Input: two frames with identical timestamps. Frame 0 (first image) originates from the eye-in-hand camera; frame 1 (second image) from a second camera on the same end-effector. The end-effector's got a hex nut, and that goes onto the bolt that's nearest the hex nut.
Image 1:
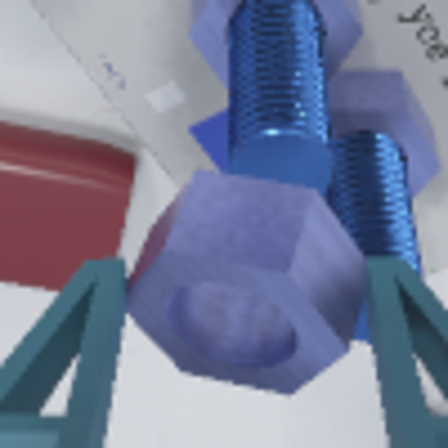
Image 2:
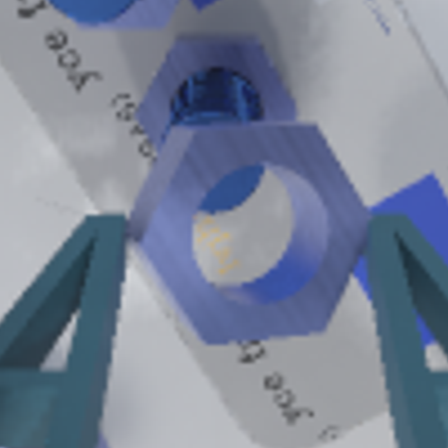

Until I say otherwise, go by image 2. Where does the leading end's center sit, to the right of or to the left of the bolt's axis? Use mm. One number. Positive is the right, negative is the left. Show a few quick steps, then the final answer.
Leading end at [231, 221], bolt at [210, 164]
Gap along the axis ≈ 14.2 mm
Pushed straight on, it lands at [232, 185]
Its miss has a component of 22.0 px to the right
Scale that way ≈ 9.08 px/mm
Offset = 22.0 / 9.08 = 2.4 mm
Answer: 2.4

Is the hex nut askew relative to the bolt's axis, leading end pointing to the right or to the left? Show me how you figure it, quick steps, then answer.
Leading end at [231, 221]
10 mm back along its center line: [260, 234]
If it were straight, that would be at [230, 252]
The difference has a component of 29.9 px to the right
At about 11.16 px/mm, that's 29.9 / 11.16 = 2.7 mm
Its rear end leans asin(2.7 / 10) = 16° that way, so its leading end points to the left
Answer: Left

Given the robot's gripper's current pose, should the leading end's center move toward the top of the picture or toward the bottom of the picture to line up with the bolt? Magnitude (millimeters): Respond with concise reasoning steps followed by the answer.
Leading end at [231, 221], bolt at [210, 164]
Gap along the axis ≈ 14.2 mm
Pushed straight on, it lands at [232, 185]
Its miss has a component of 20.7 px toward the bottom of the picture
Scale that way ≈ 8.83 px/mm
Offset = 20.7 / 8.83 = 2.3 mm
Answer: 2.3 mm up

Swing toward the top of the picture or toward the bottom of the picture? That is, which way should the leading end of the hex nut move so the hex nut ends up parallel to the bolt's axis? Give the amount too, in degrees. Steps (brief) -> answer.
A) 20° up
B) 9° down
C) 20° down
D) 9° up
Leading end at [231, 221]
10 mm back along its center line: [260, 234]
If it were straight, that would be at [230, 252]
The difference has a component of 16.7 px toward the top of the picture
At about 10.65 px/mm, that's 16.7 / 10.65 = 1.6 mm
Its rear end leans asin(1.6 / 10) = 9° that way, so its leading end points toward the bottom of the picture
Answer: D

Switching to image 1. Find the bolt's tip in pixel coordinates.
[281, 174]

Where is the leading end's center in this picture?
[259, 244]

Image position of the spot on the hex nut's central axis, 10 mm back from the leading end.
[231, 325]

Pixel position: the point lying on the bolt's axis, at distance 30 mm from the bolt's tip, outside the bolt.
[288, 383]

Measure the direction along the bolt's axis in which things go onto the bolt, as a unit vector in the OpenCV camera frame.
[0.01, -0.68, 0.73]

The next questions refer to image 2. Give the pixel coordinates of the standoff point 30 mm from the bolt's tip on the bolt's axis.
[201, 247]

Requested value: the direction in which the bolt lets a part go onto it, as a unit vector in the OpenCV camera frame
[0.00, -0.29, 0.96]

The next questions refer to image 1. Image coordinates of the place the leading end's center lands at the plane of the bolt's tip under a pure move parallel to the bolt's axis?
[258, 156]

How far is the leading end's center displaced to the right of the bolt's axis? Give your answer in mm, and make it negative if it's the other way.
-2.3

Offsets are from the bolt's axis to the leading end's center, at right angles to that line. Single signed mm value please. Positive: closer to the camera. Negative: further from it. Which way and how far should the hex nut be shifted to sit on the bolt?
-2.4

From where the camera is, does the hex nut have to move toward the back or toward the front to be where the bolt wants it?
back
